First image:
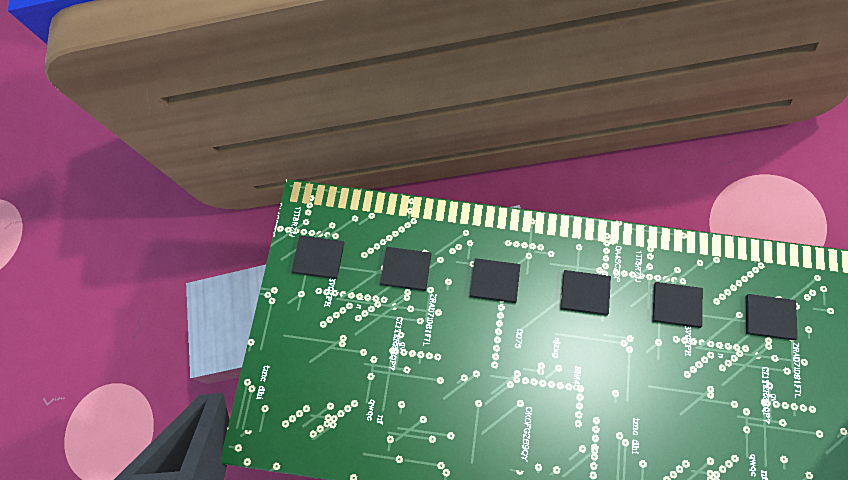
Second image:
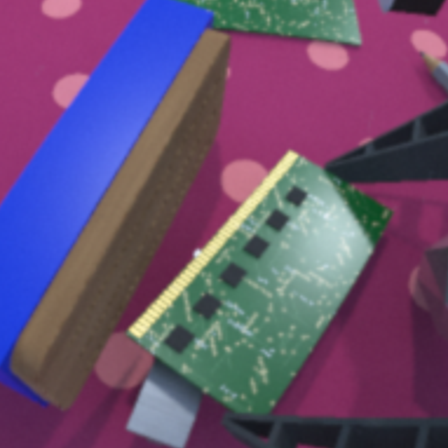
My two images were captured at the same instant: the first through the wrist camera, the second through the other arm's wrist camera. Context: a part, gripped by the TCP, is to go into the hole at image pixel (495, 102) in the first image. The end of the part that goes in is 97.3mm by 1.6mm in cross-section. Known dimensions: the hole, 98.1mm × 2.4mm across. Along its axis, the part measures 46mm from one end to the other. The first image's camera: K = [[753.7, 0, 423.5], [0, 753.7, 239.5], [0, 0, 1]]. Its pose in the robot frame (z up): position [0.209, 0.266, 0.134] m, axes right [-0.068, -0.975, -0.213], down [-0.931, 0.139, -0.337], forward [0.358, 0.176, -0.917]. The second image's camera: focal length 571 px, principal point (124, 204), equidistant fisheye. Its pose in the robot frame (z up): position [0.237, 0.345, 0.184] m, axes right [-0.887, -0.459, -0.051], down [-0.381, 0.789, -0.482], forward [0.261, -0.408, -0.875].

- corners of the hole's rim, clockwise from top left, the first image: (221, 145), (806, 44), (802, 53), (228, 151)
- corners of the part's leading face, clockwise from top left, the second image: (286, 153), (285, 156), (130, 329), (131, 326)
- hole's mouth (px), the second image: (154, 222)
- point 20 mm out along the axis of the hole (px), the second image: (213, 248)

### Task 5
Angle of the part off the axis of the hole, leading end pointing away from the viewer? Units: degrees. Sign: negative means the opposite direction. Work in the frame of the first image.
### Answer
3

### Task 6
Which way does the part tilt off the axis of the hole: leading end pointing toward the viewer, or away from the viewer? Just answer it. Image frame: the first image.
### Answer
away

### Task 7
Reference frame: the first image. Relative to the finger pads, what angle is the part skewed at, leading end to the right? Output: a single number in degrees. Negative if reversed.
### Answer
12
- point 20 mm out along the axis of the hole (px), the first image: (508, 215)
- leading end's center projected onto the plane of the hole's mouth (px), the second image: (168, 208)
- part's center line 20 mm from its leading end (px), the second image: (271, 262)
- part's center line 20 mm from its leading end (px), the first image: (572, 337)
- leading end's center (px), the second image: (220, 230)
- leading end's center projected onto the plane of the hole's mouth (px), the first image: (565, 117)

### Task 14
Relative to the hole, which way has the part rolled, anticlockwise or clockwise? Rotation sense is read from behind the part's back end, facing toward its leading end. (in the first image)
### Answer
clockwise

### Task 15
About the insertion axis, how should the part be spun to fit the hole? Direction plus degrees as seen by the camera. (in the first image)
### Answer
CCW 12°

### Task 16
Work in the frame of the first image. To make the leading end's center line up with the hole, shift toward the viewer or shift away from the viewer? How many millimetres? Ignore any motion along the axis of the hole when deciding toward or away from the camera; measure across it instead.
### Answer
8.8 mm toward

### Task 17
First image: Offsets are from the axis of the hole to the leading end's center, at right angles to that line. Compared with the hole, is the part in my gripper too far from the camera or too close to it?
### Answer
It's too far from the camera.
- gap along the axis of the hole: 18.5 mm
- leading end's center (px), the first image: (581, 217)
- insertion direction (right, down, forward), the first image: [-0.07, -0.93, 0.36]

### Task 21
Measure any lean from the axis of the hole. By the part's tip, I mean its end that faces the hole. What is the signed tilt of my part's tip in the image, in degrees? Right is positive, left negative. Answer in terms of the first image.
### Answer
12°

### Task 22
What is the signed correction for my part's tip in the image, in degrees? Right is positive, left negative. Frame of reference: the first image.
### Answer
-12°

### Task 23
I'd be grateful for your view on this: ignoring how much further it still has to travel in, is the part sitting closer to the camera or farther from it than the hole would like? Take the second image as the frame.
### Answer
farther

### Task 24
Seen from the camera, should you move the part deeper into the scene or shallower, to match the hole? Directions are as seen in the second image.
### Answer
Shallower
